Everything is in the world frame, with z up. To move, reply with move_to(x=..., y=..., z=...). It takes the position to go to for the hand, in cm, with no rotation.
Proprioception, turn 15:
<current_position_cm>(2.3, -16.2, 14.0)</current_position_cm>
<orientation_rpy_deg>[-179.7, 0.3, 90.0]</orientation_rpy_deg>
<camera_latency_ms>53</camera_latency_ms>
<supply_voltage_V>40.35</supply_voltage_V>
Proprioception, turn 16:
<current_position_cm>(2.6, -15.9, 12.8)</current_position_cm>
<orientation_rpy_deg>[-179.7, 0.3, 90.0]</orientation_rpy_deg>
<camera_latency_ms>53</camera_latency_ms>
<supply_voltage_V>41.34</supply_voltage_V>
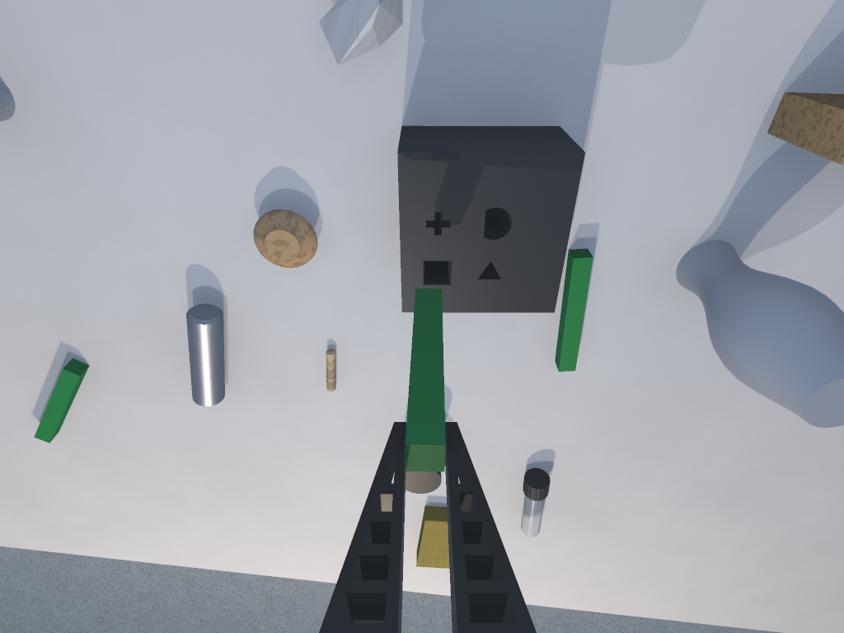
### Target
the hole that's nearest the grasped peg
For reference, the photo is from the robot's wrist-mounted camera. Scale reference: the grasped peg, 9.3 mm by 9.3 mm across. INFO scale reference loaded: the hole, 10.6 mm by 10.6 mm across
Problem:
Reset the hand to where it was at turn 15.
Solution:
move_to(x=2.3, y=-16.2, z=14.0)
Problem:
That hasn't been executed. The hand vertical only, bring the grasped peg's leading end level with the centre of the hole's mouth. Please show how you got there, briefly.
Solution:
Now at (2.6, -15.9, 12.8)
Move by (0.0, 0.0, -2.8)
x: 2.6 + 0.0 = 2.6
y: -15.9 + 0.0 = -15.9
z: 12.8 - 2.8 = 10.0
=> move_to(x=2.6, y=-15.9, z=10.0)
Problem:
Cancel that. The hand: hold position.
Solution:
move_to(x=2.6, y=-15.9, z=12.8)
